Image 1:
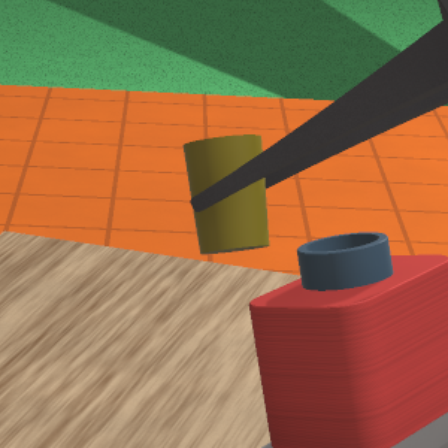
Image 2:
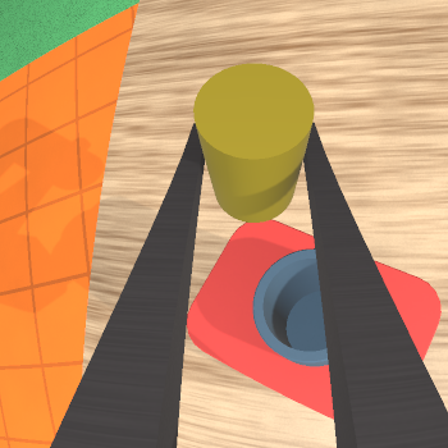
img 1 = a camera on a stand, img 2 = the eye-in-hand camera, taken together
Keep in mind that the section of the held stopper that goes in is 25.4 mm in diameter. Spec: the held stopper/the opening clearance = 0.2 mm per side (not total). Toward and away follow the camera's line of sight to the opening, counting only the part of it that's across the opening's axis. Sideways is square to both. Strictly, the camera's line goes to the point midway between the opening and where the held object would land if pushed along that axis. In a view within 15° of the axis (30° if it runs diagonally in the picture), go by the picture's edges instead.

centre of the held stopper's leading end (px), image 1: [235, 250]
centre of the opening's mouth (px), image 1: [342, 242]
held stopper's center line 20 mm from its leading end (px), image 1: [228, 191]
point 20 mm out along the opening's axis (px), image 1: [333, 185]
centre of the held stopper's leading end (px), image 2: [254, 185]
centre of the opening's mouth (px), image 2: [310, 303]
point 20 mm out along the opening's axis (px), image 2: [300, 285]
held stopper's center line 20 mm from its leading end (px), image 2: [254, 149]
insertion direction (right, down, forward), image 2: [0.22, 0.54, 0.81]
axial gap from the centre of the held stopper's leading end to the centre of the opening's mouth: 4.9 mm
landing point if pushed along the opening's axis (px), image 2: [258, 193]
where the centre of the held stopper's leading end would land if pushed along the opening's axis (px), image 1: [237, 264]
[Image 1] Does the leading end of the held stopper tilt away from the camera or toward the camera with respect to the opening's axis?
toward
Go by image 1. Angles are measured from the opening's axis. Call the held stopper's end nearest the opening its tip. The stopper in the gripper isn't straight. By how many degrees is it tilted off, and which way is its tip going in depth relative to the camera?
13°, tip toward the camera
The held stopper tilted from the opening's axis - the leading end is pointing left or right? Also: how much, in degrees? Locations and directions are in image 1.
2° left
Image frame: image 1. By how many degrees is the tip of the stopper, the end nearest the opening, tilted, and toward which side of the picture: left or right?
2° to the left
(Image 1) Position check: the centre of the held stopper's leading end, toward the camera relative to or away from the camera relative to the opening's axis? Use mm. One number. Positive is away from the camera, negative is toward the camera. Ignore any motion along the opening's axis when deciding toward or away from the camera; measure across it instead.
-9.3
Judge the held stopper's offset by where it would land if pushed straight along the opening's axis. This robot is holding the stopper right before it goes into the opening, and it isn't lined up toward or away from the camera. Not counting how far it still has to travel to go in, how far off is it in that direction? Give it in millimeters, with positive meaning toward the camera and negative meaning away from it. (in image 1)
+9.3 mm
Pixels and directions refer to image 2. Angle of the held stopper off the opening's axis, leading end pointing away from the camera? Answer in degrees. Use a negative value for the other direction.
6
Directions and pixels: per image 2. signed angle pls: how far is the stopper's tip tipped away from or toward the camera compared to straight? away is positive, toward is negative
+6°
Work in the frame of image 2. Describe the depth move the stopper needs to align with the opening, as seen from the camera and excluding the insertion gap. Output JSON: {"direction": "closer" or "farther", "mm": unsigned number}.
{"direction": "closer", "mm": 37.6}
